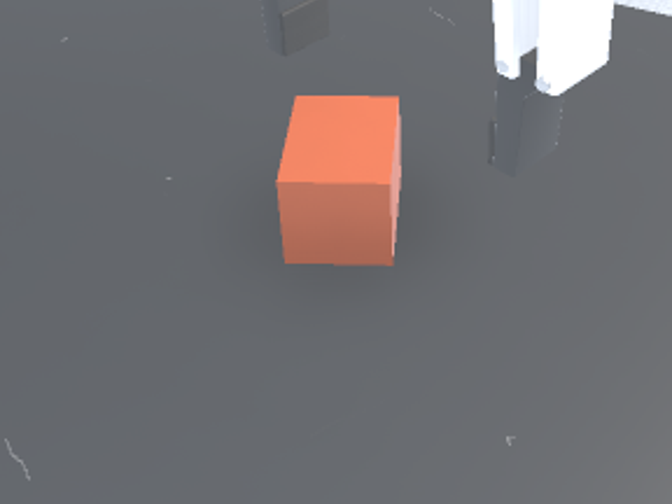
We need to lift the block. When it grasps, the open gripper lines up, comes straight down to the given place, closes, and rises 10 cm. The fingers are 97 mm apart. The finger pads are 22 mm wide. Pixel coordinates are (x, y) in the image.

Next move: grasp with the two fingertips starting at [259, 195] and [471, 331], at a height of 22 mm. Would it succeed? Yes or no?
No
